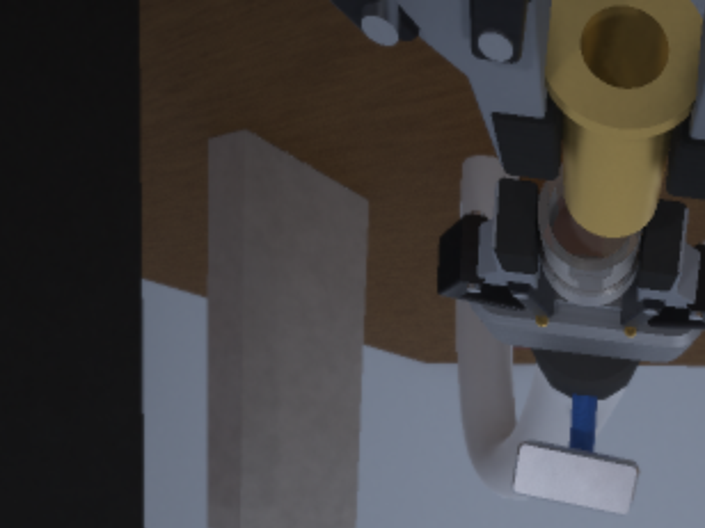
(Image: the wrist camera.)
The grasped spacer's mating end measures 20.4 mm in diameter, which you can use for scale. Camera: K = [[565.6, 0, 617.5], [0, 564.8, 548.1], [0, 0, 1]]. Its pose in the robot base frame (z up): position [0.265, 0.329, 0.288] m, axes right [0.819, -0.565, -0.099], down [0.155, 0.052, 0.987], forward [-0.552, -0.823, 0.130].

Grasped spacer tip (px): [611, 192]
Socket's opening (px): [591, 214]
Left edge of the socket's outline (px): [548, 210]
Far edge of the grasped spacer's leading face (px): [613, 148]
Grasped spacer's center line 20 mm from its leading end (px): [618, 114]
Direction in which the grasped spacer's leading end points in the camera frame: [-0.08, 0.07, 0.99]
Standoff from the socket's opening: 26 mm
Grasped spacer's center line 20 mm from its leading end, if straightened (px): [616, 141]
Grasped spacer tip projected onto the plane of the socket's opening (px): [606, 237]
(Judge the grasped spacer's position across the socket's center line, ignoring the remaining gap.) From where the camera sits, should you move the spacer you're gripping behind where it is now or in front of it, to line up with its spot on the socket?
Behind
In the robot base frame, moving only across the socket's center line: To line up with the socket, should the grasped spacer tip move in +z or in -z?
-z
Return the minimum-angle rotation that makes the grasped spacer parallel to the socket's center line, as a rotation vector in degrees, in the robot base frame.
[11, -8, 0]
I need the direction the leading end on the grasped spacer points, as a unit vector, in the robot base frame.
[-0.60, -0.77, 0.21]
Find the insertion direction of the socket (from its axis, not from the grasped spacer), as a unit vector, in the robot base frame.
[-0.62, -0.79, -0.03]
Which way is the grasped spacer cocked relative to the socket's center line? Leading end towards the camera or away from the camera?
Towards
